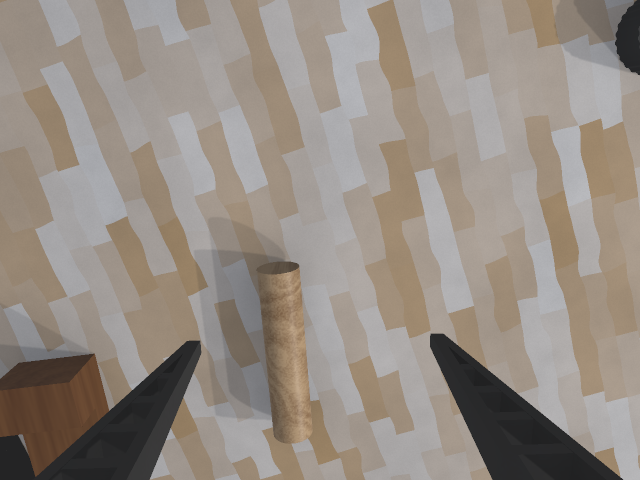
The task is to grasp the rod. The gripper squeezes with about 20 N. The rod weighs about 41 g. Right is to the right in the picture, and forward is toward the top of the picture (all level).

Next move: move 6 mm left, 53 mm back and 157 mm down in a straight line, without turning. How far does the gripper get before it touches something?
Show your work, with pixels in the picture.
Path of the gripper's tip: (315, 343) to (303, 309)
Height above the table: 183 mm to 26 mm
Nothing is in the way.
Answer: All the way
